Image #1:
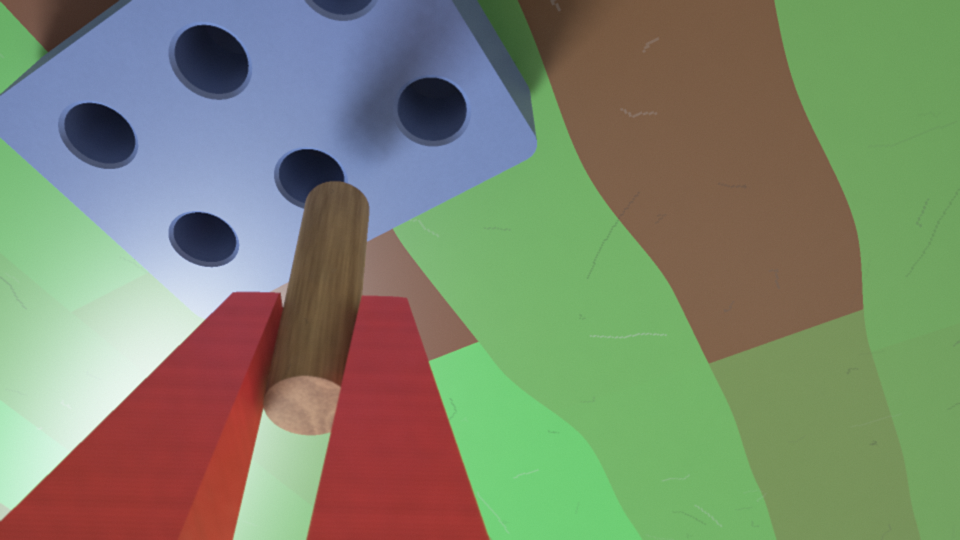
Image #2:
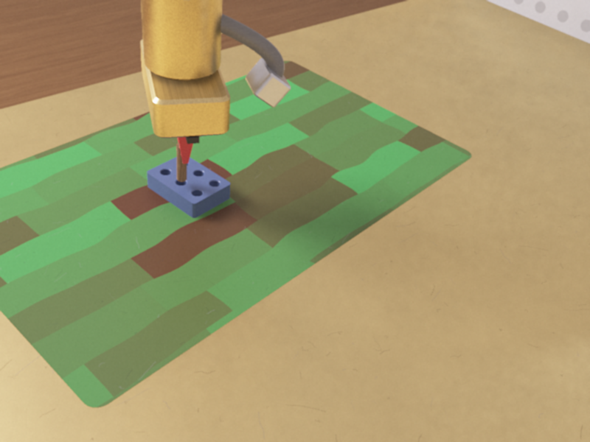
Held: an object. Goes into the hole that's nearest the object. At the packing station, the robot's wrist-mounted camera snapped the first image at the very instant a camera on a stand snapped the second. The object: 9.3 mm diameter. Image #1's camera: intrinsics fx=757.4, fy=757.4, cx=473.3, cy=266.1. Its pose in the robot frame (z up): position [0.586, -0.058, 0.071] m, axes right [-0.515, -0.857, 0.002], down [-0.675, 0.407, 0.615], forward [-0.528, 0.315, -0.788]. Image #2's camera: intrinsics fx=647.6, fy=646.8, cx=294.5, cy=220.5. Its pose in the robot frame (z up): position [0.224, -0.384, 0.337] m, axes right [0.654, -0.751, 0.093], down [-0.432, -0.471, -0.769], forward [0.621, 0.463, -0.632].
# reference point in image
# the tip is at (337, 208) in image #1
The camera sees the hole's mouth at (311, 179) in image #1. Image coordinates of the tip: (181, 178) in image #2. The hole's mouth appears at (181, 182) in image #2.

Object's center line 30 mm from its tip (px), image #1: (315, 353)
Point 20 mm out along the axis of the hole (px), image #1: (285, 259)
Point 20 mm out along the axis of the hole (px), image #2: (180, 164)
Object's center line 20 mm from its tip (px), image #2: (181, 161)
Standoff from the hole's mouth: 7.7 mm
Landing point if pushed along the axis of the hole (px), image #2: (182, 185)
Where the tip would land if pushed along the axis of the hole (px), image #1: (344, 180)

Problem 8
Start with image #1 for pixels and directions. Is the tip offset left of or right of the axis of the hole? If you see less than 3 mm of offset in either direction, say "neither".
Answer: Right

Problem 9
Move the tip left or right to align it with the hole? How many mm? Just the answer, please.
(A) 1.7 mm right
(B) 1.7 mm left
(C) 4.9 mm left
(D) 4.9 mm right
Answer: C

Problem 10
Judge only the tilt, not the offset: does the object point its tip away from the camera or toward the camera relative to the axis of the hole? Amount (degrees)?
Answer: Away, 1°

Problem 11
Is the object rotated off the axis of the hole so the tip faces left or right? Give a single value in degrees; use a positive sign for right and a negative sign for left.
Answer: -3

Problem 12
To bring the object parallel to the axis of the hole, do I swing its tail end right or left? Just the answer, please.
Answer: Left

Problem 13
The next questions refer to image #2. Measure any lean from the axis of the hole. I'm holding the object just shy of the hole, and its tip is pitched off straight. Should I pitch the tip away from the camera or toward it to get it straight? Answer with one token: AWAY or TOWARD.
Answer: TOWARD

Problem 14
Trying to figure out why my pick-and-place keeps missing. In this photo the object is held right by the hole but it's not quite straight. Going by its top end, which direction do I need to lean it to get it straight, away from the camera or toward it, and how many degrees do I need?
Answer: Away from the camera, 3°
